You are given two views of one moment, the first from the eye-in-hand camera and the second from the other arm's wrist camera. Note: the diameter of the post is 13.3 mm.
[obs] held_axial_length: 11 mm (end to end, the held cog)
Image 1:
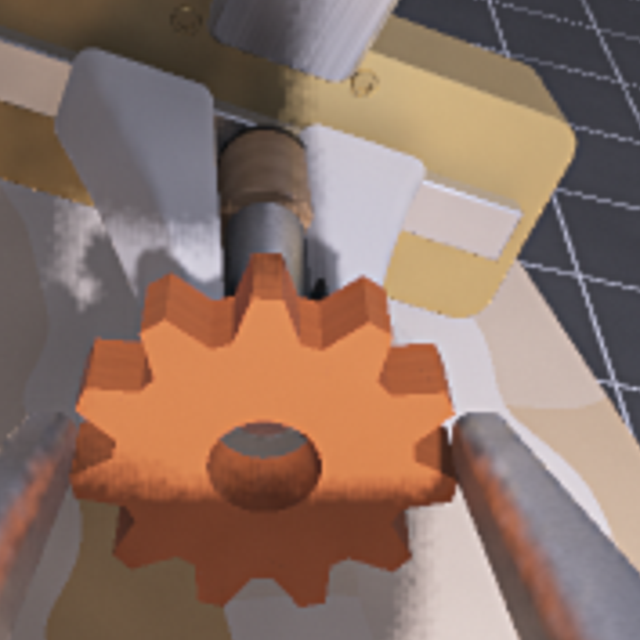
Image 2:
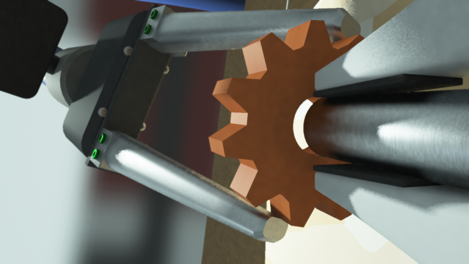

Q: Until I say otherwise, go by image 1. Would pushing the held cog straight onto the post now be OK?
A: Yes. It's lined up and straight, so guide it straight on.
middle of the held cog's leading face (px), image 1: (264, 415)
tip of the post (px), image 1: (264, 407)
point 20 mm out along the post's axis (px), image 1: (264, 509)
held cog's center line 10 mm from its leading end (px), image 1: (264, 464)
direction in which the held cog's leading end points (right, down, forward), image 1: [0.00, -0.54, 0.84]
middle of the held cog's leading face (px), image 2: (320, 125)
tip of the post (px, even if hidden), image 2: (324, 126)
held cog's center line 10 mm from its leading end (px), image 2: (298, 123)
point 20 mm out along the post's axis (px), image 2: (283, 122)
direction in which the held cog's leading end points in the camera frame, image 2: [0.33, 0.07, -0.94]
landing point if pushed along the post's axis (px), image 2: (324, 126)
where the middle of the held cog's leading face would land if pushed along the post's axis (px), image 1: (264, 407)
